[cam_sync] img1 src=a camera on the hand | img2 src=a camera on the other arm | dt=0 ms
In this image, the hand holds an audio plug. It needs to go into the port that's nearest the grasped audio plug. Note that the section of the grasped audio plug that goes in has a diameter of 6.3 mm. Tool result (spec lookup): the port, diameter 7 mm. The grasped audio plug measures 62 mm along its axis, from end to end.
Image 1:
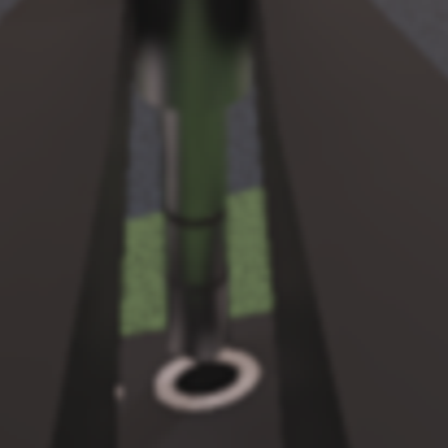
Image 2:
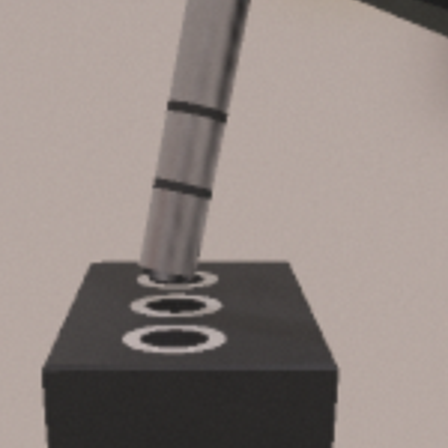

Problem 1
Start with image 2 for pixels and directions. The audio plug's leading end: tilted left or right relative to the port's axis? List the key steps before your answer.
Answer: Leading end at [165, 279]
20 mm back along its center line: [203, 81]
If it were straight, that would be at [162, 75]
The difference has a component of 41.0 px right
At about 9.82 px/mm, that's 41.0 / 9.82 = 4.2 mm
Its rear end leans asin(4.2 / 20) = 12° that way, so its leading end points left
Answer: Left

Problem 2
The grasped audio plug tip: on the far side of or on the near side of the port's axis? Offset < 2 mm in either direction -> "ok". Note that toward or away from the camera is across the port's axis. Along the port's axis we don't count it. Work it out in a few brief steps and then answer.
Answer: Image 2: leading end at [165, 279], port at [176, 305]
Image 1: leading end at [197, 346], port at [206, 378]
Let g be the gap along the axis, d the offset away from image 2's camera, and s the offset to the right in image 2
s ≈ -1.2 mm
In image 2 it looks 2.8 mm out along the axis: 0.97 g + 0.23 d = 2.8
In image 1 it looks -0.3 mm across the axis (right is positive): 1.0 d - 0.05 s = -0.3
Solving: g = 3.0 mm, d = -0.4 mm
Answer: ok

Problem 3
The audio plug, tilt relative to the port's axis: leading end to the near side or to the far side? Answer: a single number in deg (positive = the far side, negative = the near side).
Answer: -9

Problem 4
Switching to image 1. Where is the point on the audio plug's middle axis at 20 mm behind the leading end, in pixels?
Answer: [195, 176]

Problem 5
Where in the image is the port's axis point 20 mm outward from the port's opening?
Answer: [171, 191]

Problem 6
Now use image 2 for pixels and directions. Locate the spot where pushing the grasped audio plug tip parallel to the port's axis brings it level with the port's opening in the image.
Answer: [165, 306]

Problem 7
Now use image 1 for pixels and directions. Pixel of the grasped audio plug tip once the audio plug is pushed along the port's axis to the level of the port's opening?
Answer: [202, 373]
